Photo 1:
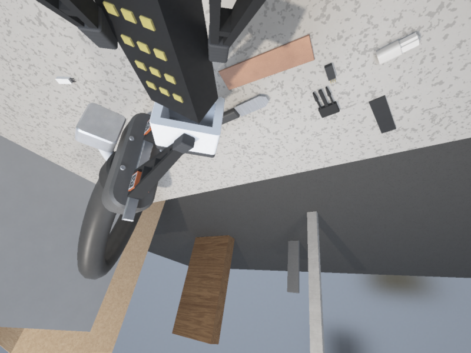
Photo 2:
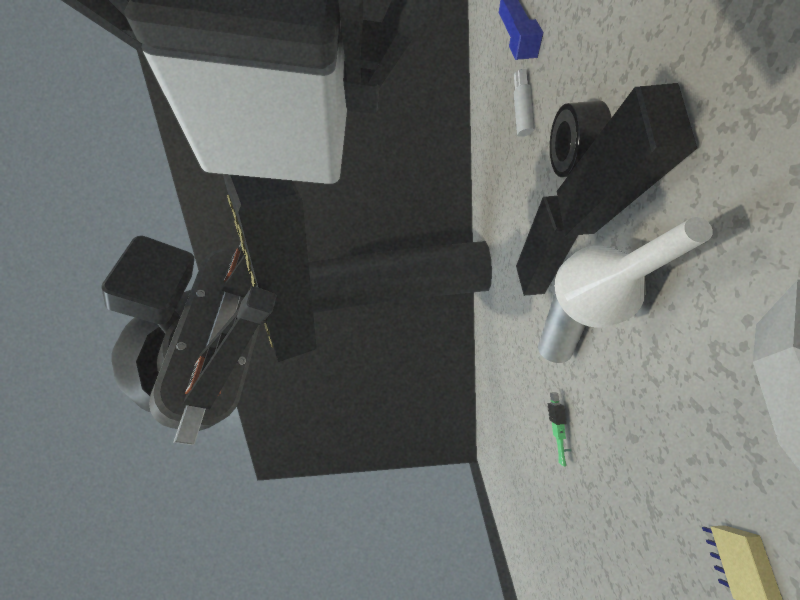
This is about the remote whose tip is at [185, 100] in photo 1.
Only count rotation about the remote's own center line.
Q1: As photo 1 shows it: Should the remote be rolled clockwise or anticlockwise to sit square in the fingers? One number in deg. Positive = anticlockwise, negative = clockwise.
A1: 29
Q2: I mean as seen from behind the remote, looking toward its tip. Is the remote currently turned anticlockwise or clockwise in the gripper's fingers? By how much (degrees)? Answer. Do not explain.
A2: 29° clockwise
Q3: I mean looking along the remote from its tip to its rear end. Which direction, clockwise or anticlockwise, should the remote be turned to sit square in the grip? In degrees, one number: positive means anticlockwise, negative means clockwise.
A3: -29
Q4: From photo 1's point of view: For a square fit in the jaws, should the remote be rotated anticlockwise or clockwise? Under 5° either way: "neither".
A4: Anticlockwise
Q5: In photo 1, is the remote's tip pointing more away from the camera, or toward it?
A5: Away
